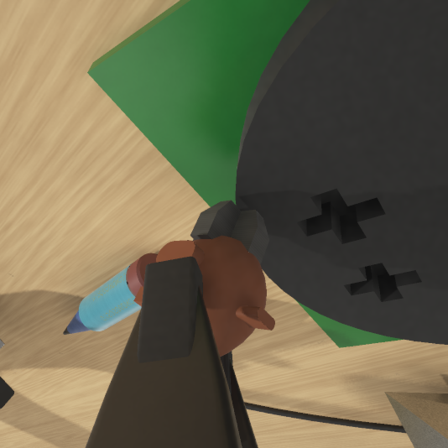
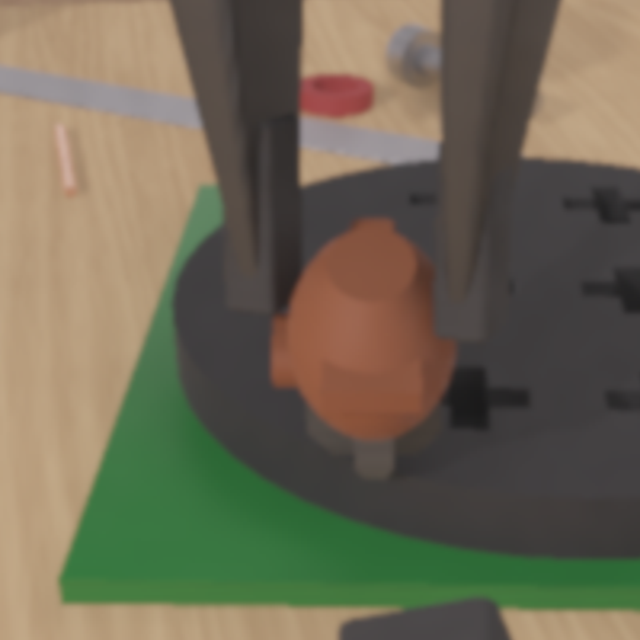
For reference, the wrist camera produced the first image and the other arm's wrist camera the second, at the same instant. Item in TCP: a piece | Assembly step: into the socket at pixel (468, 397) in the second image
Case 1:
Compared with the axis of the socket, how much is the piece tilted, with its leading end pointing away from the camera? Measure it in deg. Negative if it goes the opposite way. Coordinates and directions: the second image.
17

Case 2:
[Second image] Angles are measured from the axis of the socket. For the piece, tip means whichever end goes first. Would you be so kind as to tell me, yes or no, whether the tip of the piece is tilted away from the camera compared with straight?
Yes

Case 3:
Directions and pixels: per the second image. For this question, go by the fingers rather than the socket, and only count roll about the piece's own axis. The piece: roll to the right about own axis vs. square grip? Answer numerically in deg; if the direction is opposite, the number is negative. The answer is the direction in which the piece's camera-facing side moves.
20

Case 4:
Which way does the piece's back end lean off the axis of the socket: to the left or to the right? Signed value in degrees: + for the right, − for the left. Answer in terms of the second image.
0

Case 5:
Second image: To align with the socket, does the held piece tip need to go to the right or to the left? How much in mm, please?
right, 16.1 mm

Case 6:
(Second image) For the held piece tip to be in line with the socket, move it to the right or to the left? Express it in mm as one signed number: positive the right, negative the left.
16.1

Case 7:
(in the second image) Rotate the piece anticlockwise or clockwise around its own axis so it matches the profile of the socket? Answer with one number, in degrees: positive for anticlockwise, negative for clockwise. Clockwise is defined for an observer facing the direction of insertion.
-1

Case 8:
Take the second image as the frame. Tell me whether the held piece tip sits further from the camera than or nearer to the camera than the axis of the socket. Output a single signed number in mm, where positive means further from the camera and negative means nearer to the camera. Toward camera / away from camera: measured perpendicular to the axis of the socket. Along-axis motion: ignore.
-23.0

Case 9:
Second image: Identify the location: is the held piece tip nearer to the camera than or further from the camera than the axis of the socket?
nearer

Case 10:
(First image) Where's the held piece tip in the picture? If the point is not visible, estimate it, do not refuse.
(239, 216)

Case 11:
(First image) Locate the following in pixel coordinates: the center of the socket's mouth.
(339, 218)

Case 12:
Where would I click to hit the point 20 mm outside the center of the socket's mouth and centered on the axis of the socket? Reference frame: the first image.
(344, 277)

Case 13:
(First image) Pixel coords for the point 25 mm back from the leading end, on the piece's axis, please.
(207, 293)

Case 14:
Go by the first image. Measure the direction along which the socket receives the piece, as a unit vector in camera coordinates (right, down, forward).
[0.15, -0.77, 0.62]

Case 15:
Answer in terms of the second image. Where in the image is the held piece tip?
(375, 445)

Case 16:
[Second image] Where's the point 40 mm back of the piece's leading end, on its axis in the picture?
(371, 265)

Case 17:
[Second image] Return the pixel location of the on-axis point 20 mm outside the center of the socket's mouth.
(473, 297)

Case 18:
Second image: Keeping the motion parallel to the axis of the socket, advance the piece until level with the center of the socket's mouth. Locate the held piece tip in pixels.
(375, 462)

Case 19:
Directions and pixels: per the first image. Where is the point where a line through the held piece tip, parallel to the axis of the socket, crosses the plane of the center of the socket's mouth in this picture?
(240, 207)

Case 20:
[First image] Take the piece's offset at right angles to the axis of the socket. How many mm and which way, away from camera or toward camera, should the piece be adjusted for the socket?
4.7 mm away from the camera.
